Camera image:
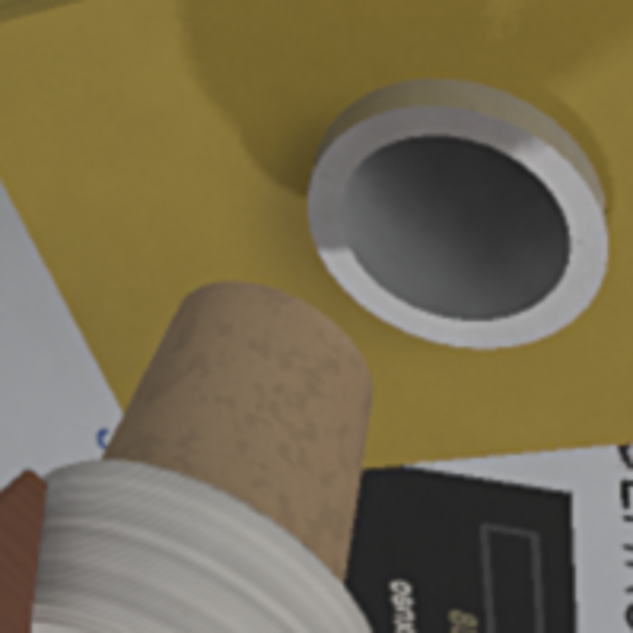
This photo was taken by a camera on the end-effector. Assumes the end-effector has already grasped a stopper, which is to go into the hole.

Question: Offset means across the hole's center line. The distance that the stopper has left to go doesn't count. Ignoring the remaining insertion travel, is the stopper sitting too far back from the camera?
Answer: Yes.
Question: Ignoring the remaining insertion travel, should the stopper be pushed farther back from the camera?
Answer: No.
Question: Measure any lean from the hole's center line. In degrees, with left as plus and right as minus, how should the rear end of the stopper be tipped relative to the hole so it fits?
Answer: -5.1°
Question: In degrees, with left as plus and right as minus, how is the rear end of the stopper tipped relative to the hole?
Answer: +5.1°
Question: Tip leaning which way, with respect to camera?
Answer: Toward the camera.
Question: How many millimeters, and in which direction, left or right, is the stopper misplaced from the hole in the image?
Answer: 19.5 mm, left
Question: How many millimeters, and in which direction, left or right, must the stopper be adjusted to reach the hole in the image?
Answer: 19.5 mm, right
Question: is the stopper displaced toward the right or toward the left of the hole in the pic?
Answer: toward the left
